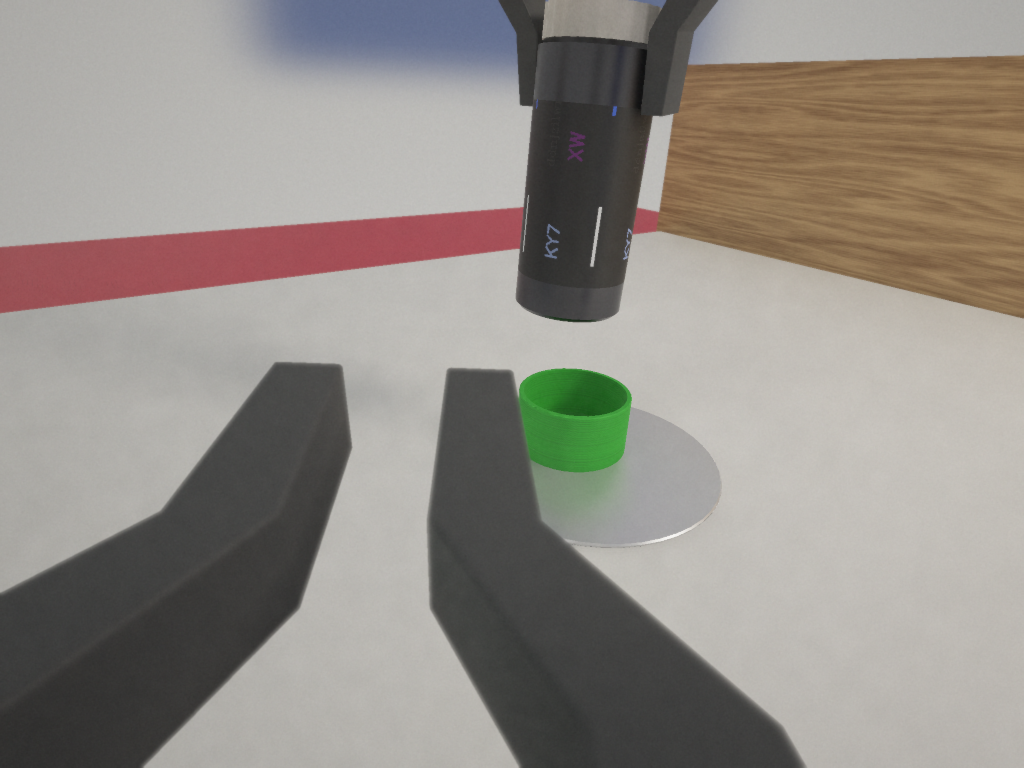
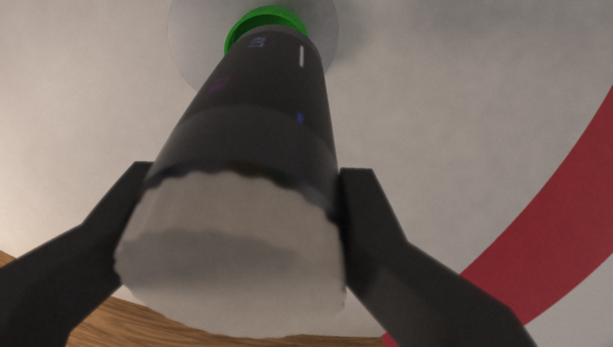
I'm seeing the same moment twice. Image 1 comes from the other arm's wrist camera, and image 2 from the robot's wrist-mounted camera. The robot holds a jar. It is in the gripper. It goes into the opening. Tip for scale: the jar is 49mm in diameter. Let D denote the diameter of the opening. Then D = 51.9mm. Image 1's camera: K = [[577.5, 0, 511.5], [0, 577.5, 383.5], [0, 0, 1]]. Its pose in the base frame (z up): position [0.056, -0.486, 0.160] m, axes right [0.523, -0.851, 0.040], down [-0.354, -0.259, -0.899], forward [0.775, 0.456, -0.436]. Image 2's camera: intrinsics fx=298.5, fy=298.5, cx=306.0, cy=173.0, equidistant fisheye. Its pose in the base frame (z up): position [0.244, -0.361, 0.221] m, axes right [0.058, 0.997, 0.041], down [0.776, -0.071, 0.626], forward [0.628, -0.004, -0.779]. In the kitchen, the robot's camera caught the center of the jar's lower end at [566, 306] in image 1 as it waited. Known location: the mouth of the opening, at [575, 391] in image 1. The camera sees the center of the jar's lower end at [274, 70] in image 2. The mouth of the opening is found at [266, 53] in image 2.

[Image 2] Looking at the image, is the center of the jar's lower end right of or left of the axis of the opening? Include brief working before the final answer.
Leading end at [274, 70], opening at [266, 53]
Gap along the axis ≈ 43.7 mm
Pushed straight in, it lands at [277, 48]
Its miss has a component of 9.7 px right
Scale that way ≈ 1.56 px/mm
Offset = 9.7 / 1.56 = 6.2 mm
Answer: right
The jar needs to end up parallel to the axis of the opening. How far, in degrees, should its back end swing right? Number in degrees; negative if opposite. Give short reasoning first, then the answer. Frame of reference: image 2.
Leading end at [274, 70]
50 mm back along its center line: [262, 119]
If it were straight, that would be at [266, 115]
The difference has a component of 3.6 px left
At about 2.77 px/mm, that's 3.6 / 2.77 = 1.3 mm
Its back end leans asin(1.3 / 50) = 1° that way, so its leading end points right
Answer: 1
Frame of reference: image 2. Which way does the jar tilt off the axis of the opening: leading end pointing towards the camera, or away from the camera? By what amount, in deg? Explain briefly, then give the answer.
Leading end at [274, 70]
50 mm back along its center line: [262, 119]
If it were straight, that would be at [266, 115]
The difference has a component of 4.5 px away from the camera
At about 2.44 px/mm, that's 4.5 / 2.44 = 1.8 mm
Its back end leans asin(1.8 / 50) = 2° that way, so its leading end points towards the camera
Answer: towards, 2°
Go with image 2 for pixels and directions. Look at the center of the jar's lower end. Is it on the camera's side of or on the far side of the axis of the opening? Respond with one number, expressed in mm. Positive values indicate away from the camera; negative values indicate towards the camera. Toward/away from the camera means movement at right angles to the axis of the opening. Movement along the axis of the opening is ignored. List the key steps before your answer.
Image 2: leading end at [274, 70], opening at [266, 53]
Image 1: leading end at [566, 306], opening at [575, 391]
Let g be the gap along the axis, d the offset away from image 2's camera, and s the offset to the right in image 2
s ≈ 6.2 mm
In image 2 it looks 7.3 mm out along the axis: 0.28 g + 0.96 d - 0.05 s = 7.3
In image 1 it looks 39.5 mm out along the axis: 0.9 g + 0.33 d + 0.3 s = 39.5
Solving: g = 43.6 mm, d = -4.8 mm
Answer: -4.8
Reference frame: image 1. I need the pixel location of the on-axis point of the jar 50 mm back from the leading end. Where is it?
[581, 195]
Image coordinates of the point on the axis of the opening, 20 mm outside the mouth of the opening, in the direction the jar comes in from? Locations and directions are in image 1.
[578, 354]
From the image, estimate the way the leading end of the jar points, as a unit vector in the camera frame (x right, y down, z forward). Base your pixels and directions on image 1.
[-0.08, 0.90, 0.43]
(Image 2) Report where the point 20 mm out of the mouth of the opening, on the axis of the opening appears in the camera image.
[264, 62]
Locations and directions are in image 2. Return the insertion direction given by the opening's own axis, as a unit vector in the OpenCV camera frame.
[-0.04, -0.63, 0.78]
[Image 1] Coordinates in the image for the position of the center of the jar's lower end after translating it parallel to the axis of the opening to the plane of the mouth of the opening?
[559, 389]
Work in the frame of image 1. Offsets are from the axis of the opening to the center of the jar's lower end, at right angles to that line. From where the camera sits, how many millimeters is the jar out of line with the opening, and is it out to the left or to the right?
7.9 mm, to the left
